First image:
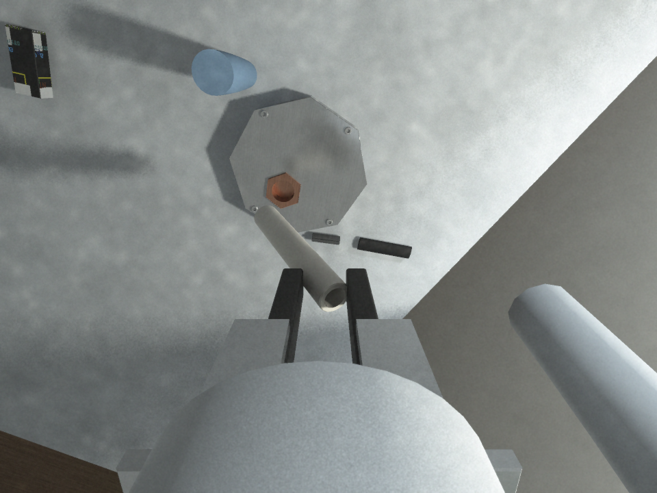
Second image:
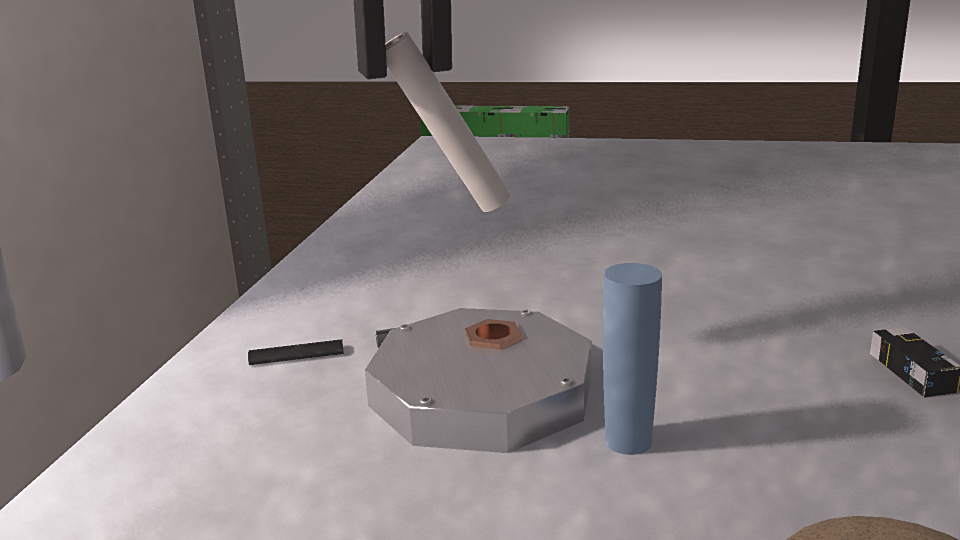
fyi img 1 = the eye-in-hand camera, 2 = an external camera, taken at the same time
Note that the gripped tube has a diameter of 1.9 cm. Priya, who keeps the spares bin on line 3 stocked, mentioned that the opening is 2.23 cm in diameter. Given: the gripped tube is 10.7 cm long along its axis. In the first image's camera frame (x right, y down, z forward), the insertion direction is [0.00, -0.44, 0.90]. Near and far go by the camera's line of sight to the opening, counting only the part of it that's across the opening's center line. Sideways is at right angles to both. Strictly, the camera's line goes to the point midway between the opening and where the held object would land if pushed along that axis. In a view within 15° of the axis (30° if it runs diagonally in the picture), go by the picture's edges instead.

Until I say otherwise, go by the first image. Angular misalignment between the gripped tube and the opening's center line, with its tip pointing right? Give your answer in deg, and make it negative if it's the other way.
-29
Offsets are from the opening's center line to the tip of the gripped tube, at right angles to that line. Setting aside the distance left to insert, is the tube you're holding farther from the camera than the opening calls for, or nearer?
Nearer
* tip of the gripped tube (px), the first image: (266, 216)
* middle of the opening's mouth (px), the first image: (283, 191)
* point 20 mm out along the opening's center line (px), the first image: (280, 197)
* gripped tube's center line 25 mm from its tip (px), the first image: (278, 231)
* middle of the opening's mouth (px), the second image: (493, 331)
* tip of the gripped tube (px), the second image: (496, 201)
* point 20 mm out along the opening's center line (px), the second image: (492, 301)
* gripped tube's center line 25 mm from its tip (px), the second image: (473, 166)
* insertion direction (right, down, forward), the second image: [0.04, 0.92, 0.38]
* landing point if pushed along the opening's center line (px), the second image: (500, 333)
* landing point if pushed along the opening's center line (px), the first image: (280, 186)
